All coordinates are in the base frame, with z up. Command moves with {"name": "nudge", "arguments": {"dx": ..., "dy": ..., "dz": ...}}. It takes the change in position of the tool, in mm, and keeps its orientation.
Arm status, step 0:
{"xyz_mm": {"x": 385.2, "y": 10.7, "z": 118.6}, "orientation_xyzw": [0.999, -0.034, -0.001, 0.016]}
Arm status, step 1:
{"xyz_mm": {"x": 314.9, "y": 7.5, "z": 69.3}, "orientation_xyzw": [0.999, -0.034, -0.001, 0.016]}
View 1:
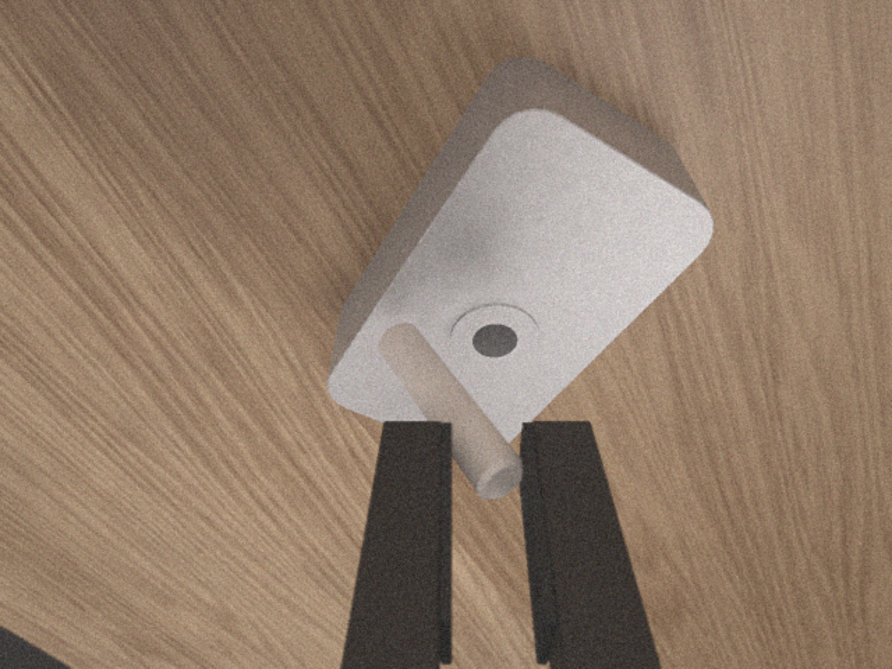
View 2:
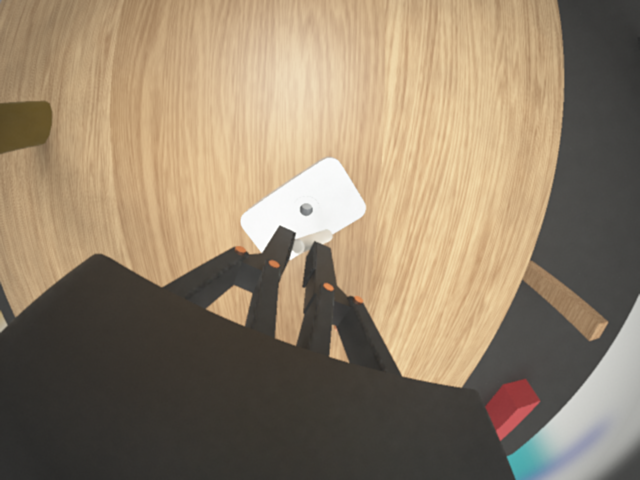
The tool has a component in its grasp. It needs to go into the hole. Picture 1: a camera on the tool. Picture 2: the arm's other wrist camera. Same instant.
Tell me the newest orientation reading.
[0.999, -0.034, -0.001, 0.016]
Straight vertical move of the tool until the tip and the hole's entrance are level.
{"name": "nudge", "arguments": {"dx": 0.0, "dy": 0.0, "dz": -8.8}}
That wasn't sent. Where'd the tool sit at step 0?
{"x": 385.2, "y": 10.7, "z": 118.6}
